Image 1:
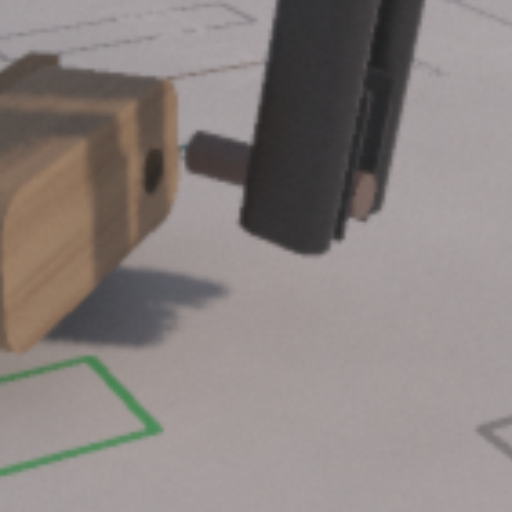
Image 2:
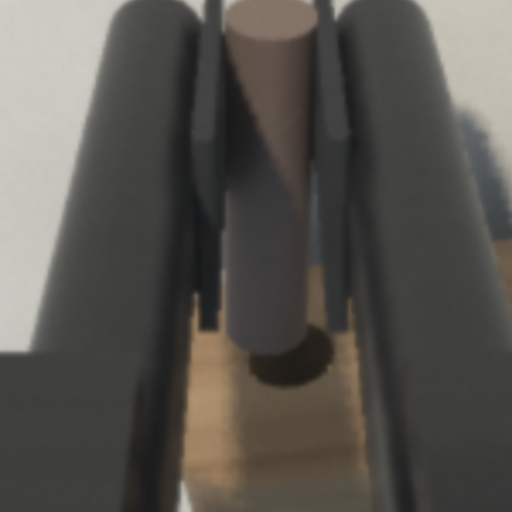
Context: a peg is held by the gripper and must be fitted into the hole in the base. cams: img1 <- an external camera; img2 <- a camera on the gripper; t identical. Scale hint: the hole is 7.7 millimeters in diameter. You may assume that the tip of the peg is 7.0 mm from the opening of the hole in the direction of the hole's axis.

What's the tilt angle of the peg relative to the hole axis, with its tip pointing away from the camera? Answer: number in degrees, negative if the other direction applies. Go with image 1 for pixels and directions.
9
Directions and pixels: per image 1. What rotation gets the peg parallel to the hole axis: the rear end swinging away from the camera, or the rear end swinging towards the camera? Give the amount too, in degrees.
Away, 9 degrees
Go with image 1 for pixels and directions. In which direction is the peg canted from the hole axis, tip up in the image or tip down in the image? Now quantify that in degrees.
Up, 6 degrees
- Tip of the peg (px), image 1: (196,151)
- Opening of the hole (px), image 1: (153,170)
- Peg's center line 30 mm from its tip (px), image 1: (364,196)
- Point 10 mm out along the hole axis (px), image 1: (211,178)
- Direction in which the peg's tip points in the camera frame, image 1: [-0.84, -0.18, 0.51]
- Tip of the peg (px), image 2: (265,325)
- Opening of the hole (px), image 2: (290,351)
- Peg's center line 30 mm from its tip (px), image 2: (271,16)
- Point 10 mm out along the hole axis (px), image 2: (271,266)
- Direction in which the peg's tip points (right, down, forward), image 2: [0.00, 0.90, 0.44]
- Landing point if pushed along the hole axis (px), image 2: (279,384)
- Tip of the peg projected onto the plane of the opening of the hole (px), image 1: (155,146)
